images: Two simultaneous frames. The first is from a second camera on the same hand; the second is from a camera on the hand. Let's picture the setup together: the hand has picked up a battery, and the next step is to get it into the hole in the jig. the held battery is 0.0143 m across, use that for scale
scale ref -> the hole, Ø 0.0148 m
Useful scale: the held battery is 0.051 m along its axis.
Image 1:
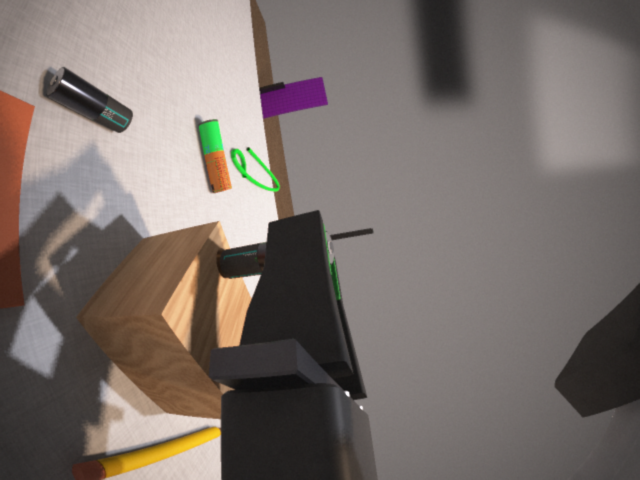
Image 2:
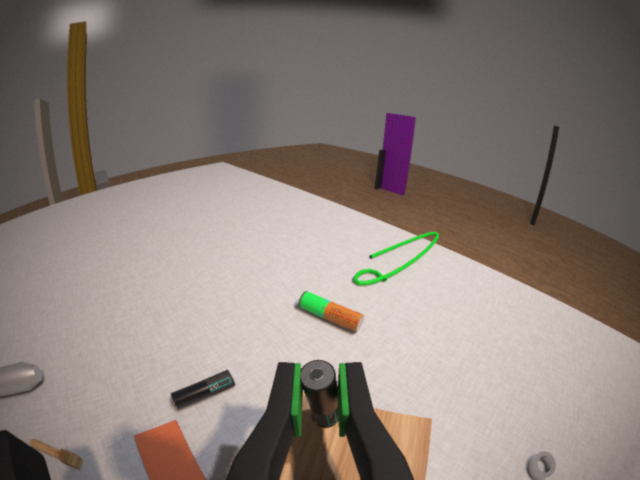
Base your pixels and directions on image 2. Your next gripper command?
Swing the battery's back end 7° to the right and 9° further from the camera, pivoting on its tip. Move the battery 0.9 mm to the left. Then slide it straight in.
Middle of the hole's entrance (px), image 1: (223, 263)
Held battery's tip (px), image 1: (228, 264)
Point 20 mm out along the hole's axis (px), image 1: (262, 256)
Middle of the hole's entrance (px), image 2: (325, 416)
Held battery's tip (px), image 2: (327, 414)
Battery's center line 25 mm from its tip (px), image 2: (322, 398)
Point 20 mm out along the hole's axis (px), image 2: (328, 399)
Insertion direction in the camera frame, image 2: [-0.06, 0.88, 0.46]
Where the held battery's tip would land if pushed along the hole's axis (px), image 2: (326, 416)
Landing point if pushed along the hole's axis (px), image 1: (224, 264)
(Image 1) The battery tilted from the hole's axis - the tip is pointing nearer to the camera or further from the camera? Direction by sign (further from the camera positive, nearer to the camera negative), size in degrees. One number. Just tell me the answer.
11
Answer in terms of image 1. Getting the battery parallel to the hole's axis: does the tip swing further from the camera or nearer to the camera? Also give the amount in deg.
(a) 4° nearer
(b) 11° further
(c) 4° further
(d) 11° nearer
d
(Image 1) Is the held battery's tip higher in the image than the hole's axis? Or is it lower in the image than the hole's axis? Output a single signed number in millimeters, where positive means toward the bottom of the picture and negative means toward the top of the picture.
0.8
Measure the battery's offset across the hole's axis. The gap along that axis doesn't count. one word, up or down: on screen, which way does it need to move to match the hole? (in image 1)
up
